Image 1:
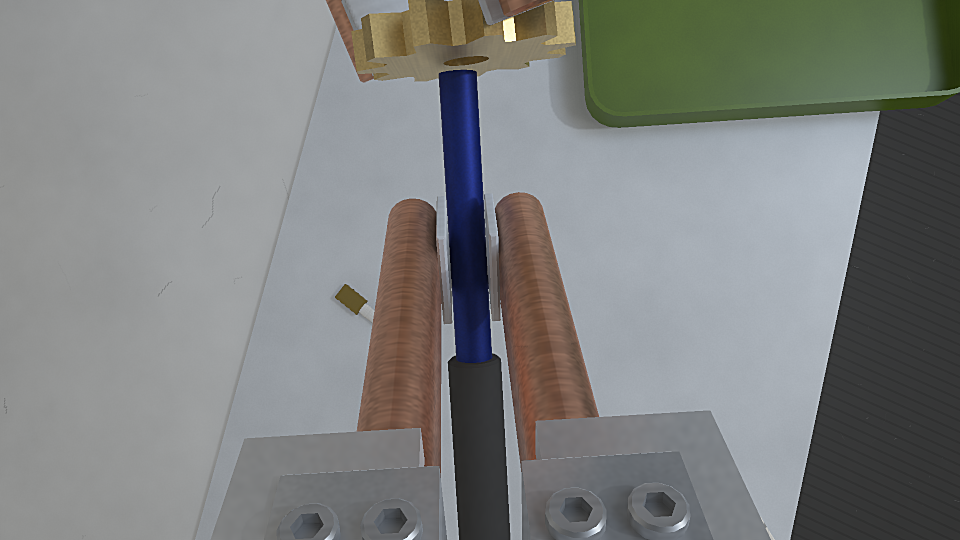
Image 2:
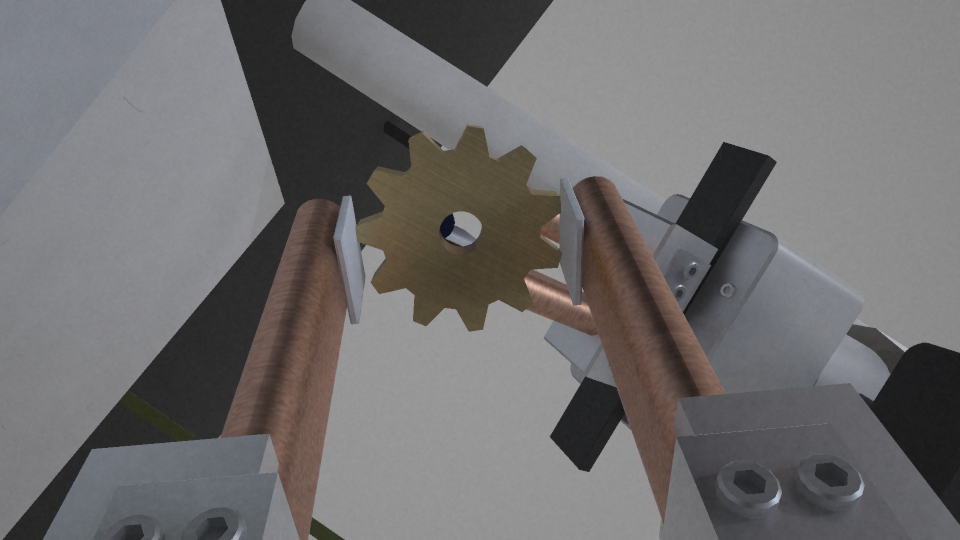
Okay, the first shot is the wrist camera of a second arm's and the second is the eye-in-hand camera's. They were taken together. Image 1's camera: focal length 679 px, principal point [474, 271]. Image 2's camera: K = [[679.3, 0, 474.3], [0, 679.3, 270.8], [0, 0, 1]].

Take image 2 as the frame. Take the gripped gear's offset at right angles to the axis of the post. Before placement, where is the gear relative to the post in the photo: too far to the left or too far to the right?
It's too far to the right.

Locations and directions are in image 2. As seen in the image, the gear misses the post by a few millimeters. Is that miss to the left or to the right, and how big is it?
To the right, 5.0 mm

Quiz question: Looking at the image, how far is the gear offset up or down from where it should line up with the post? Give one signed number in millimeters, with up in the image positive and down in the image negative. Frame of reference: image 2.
-0.6 mm

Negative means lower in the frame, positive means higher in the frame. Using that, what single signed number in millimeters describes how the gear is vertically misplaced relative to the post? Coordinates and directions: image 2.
-0.6 mm

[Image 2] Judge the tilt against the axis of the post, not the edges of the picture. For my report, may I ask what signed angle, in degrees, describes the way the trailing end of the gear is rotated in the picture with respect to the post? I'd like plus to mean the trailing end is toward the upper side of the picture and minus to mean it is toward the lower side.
-2.8°

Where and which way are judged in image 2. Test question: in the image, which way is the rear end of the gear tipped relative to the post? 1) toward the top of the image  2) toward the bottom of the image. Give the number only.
2

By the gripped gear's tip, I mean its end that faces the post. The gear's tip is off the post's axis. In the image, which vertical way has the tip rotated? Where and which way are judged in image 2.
Up

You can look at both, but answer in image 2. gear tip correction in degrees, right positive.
-2.1

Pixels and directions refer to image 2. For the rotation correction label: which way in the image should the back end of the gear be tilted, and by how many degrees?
Right, 2.1°

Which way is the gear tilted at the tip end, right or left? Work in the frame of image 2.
Right
